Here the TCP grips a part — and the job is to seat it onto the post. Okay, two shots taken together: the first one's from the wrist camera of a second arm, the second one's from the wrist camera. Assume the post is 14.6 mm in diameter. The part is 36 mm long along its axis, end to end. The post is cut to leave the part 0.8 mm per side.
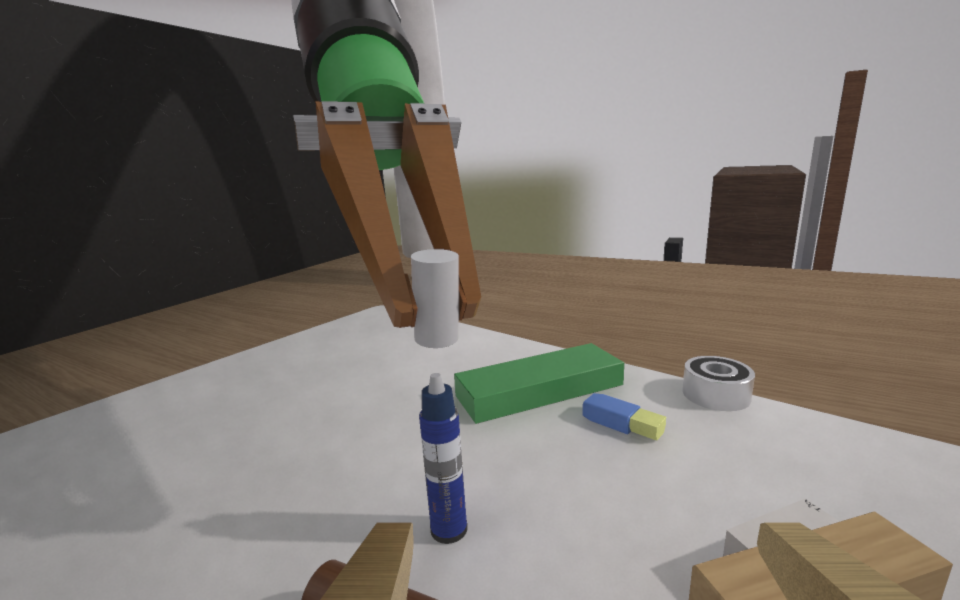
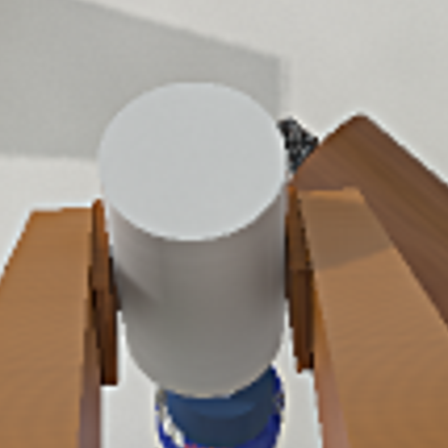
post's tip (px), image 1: (435, 375)
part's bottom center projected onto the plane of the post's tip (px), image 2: (203, 372)

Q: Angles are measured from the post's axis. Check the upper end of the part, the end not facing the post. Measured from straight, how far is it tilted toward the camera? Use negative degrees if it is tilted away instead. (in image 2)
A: -6°

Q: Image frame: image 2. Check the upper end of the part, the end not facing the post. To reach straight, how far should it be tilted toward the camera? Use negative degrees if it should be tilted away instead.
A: 6°
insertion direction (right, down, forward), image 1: [0.05, 0.95, 0.30]
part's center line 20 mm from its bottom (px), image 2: (198, 241)
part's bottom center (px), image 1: (436, 338)

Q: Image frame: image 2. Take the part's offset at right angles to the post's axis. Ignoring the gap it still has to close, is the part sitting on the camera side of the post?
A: Yes

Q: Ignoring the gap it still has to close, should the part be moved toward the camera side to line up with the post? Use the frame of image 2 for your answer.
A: No
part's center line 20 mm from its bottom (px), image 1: (435, 294)
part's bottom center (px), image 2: (204, 326)
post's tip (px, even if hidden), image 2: (222, 350)
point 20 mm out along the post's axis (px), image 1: (431, 331)

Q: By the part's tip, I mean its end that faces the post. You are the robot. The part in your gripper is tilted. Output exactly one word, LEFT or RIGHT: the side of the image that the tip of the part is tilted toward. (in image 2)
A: RIGHT

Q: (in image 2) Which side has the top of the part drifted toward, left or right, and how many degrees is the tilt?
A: Left, 3°
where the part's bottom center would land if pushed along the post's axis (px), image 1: (439, 371)
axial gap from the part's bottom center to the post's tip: 15 mm

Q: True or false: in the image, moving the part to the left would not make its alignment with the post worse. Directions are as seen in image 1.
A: True

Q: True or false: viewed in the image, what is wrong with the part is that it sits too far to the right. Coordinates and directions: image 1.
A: True
